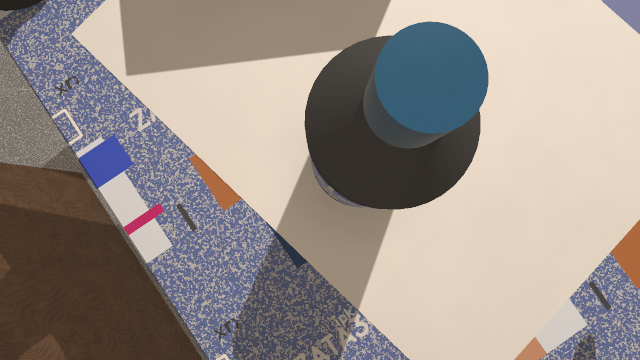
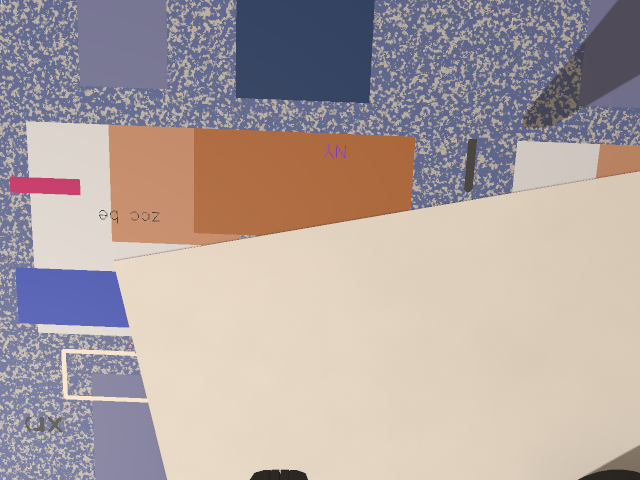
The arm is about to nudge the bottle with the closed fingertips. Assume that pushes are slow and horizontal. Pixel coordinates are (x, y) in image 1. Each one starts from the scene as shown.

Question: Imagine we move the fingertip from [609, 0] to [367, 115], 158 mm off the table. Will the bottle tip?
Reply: Yes

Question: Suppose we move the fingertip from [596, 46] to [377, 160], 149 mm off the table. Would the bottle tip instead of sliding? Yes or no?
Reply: Yes
